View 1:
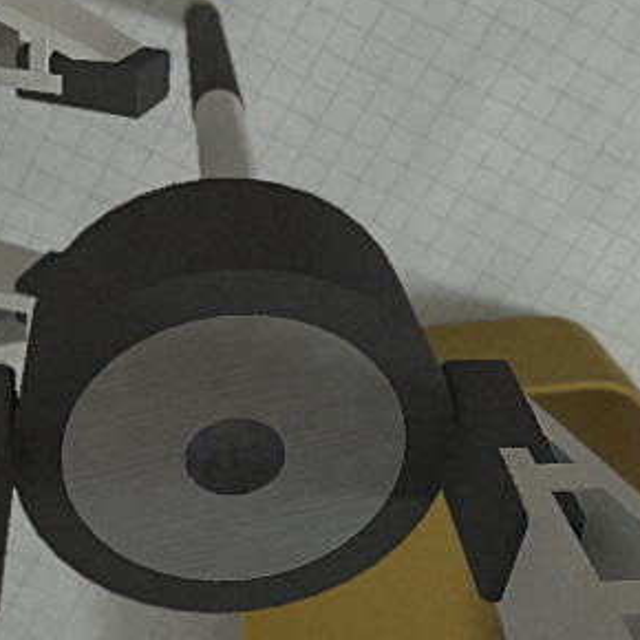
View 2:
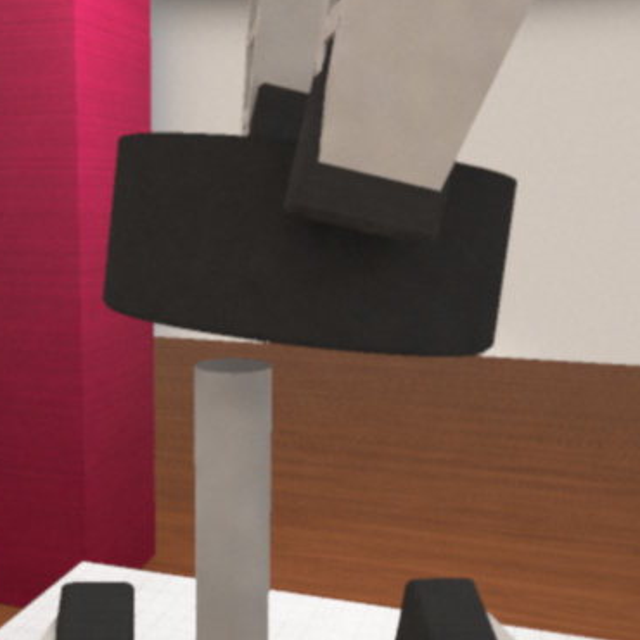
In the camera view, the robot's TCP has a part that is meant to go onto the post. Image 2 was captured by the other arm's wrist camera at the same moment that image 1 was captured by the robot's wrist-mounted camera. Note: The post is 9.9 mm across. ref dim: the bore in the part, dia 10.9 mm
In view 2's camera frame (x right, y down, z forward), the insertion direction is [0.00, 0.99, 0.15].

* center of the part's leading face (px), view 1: (219, 340)
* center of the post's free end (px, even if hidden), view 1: (246, 268)
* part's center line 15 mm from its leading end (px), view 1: (230, 424)
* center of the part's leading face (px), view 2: (294, 324)
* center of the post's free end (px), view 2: (233, 365)
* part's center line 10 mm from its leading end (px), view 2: (304, 244)
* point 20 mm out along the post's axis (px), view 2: (234, 208)
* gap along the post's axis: 5.7 mm
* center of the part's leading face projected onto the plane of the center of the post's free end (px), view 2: (293, 369)
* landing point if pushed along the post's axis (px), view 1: (217, 317)
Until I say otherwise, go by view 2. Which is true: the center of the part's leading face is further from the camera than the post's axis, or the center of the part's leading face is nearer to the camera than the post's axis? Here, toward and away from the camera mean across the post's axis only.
nearer
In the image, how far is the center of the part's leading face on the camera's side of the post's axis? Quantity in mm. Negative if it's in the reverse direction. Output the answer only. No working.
2.4
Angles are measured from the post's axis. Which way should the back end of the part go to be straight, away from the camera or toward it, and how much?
Toward the camera, 3 degrees.
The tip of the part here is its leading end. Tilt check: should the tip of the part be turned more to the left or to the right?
right
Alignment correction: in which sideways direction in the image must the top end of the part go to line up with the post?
Left
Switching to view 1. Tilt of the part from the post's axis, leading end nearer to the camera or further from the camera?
nearer
